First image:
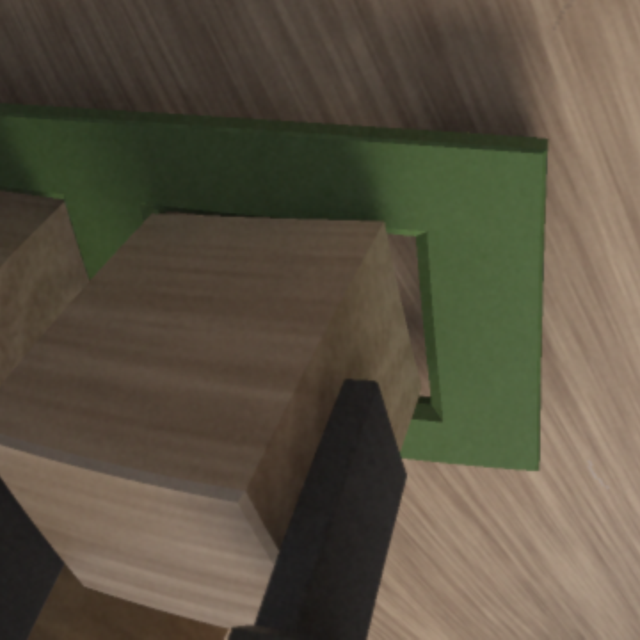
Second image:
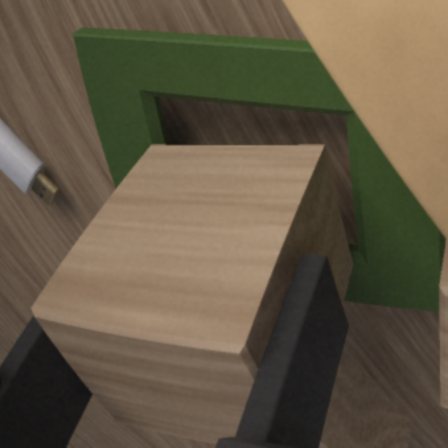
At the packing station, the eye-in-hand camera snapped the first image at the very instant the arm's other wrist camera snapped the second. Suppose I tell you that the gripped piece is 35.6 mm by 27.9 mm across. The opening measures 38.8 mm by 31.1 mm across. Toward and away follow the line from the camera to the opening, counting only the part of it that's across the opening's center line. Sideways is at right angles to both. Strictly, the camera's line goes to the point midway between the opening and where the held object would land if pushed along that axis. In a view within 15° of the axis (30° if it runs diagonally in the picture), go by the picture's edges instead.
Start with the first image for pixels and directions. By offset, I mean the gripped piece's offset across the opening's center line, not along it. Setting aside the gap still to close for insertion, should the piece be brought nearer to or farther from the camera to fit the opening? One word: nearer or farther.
farther

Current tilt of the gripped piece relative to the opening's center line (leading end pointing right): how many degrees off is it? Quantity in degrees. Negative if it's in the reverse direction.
2

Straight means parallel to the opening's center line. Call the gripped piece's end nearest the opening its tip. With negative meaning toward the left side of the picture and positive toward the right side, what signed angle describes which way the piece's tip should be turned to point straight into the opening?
-2°

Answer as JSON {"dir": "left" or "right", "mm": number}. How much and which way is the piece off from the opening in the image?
{"dir": "left", "mm": 2.0}

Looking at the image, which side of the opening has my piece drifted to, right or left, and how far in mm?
Left, 2.0 mm

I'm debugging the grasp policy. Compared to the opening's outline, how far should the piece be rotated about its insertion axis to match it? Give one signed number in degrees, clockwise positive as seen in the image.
6°

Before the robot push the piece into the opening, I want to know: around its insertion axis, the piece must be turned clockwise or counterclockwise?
Clockwise
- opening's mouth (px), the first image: (291, 321)
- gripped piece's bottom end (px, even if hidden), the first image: (286, 300)
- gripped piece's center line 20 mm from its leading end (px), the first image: (227, 400)
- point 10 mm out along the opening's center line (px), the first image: (268, 368)
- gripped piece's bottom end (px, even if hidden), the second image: (252, 204)
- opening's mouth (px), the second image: (252, 182)
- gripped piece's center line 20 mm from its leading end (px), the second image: (215, 279)
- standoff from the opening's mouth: 1.0 mm
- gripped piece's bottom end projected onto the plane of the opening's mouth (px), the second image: (254, 201)
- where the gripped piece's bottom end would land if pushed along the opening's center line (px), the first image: (288, 296)

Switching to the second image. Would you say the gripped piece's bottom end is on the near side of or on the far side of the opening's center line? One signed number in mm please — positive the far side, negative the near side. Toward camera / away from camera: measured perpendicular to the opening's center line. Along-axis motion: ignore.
4.0

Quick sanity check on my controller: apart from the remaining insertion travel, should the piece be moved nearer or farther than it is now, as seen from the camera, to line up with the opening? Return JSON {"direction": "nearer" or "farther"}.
{"direction": "nearer"}

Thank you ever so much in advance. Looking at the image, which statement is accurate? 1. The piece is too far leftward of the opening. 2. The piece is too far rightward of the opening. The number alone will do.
2
